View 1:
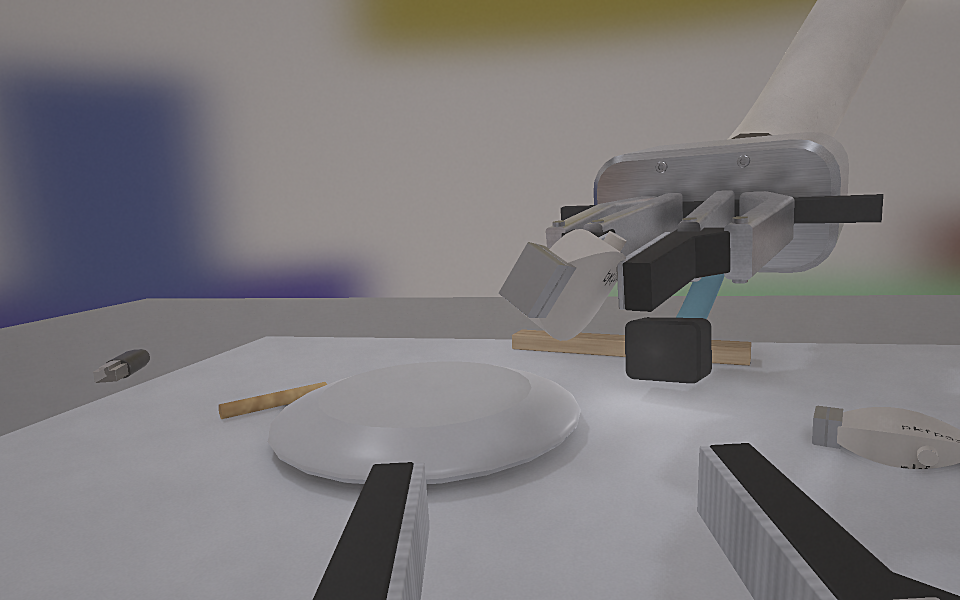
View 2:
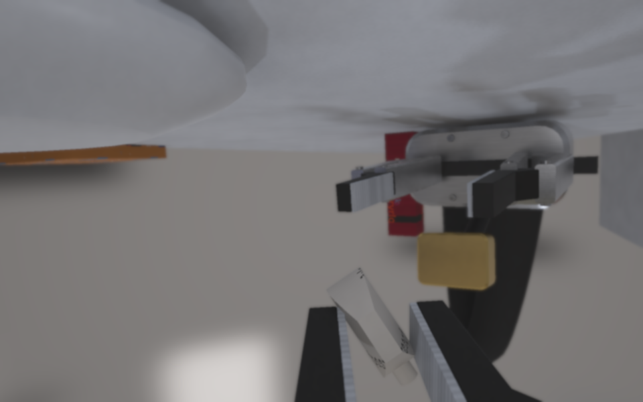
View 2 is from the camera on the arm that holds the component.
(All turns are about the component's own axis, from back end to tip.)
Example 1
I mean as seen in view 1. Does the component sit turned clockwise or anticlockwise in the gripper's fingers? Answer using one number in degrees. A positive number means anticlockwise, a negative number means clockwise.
-31
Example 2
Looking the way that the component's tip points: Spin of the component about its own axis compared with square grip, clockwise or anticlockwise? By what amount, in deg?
31° anticlockwise
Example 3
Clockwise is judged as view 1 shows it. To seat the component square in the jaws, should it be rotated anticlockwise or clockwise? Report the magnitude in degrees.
31° anticlockwise
